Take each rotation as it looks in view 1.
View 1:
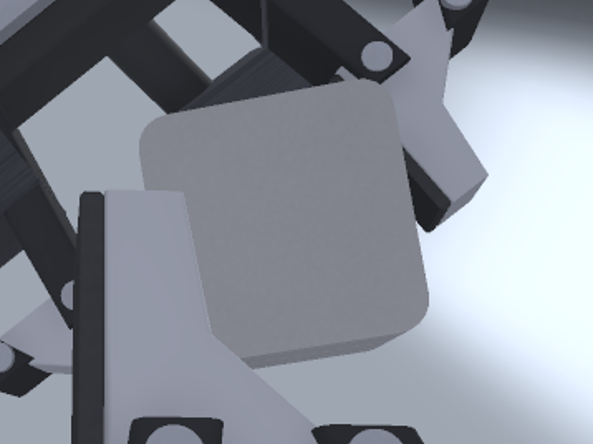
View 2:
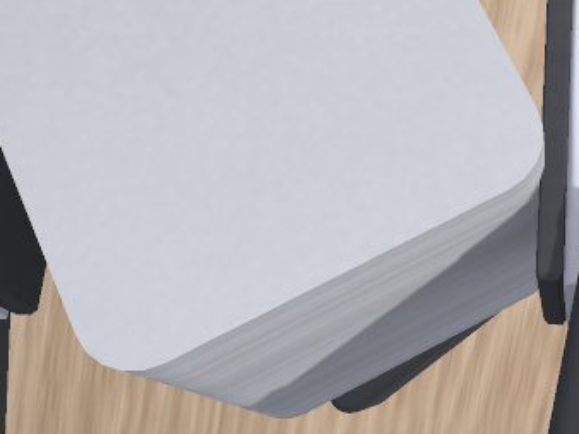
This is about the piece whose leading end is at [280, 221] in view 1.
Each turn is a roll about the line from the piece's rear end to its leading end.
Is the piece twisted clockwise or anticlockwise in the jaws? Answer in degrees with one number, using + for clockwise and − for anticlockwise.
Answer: 29
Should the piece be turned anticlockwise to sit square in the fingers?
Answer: yes
